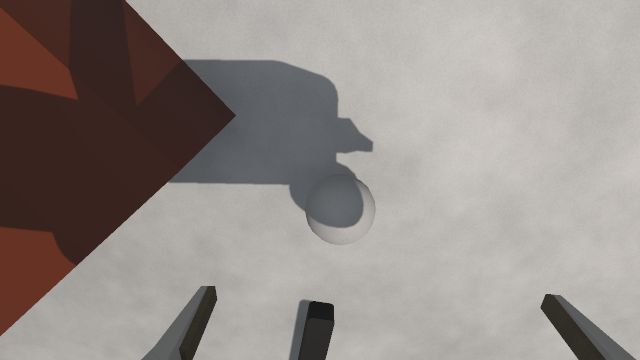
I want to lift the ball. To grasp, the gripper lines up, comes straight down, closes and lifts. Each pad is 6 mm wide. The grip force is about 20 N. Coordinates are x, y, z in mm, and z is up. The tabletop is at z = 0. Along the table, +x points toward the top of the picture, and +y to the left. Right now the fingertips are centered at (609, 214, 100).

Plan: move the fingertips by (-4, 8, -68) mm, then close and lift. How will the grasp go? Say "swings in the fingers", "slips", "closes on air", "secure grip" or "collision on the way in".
slips

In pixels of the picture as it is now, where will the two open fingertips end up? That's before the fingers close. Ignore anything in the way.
(242, 198) and (442, 202)

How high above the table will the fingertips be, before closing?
32 mm
